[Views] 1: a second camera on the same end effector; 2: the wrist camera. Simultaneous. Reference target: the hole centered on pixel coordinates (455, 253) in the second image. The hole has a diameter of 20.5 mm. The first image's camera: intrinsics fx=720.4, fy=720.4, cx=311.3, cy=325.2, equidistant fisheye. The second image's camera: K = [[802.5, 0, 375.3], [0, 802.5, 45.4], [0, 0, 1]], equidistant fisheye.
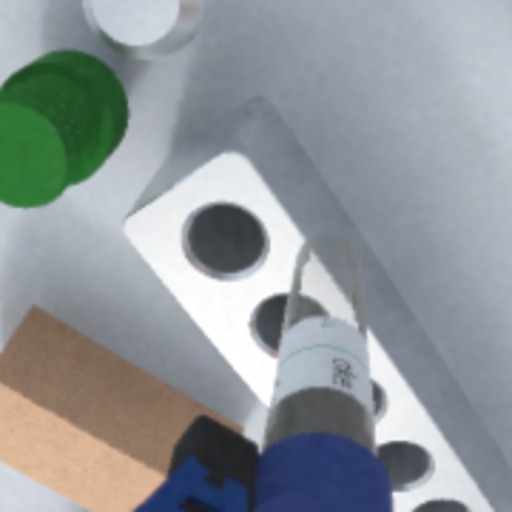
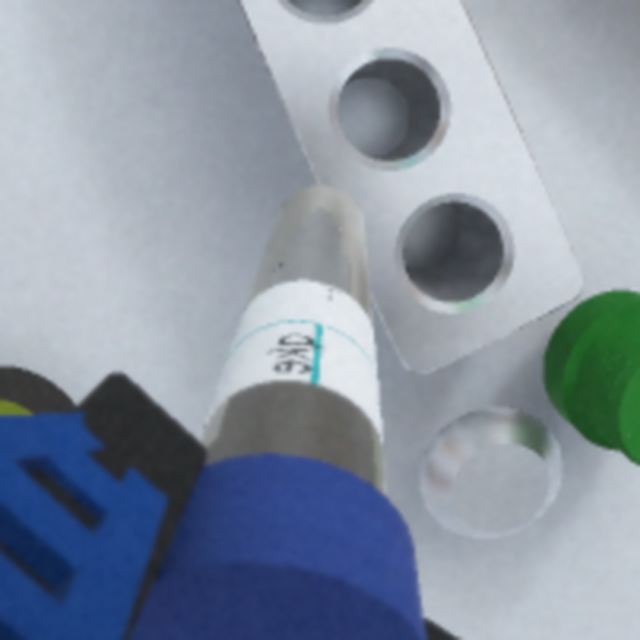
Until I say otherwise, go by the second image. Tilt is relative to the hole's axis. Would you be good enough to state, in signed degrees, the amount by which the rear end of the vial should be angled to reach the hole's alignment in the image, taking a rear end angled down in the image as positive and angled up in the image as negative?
-10°
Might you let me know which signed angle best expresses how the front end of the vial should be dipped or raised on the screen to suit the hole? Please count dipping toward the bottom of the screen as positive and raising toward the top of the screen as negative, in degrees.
+10°
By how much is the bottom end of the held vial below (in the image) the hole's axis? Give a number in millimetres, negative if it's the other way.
-6.1
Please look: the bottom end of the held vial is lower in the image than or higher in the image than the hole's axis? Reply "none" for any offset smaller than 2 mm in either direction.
Higher
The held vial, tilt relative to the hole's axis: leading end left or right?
Right
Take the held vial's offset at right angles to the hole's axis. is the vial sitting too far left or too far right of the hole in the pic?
too far left
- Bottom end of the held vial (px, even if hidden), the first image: [327, 264]
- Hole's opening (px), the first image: [224, 242]
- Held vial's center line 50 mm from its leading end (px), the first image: [324, 350]
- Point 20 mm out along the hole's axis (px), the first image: [210, 281]
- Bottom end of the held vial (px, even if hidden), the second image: [319, 228]
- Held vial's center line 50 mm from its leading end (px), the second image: [306, 335]
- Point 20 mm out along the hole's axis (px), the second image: [477, 268]
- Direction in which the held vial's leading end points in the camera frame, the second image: [-0.03, -0.05, 1.00]
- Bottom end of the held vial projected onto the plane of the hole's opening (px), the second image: [318, 224]
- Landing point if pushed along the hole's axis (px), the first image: [329, 252]
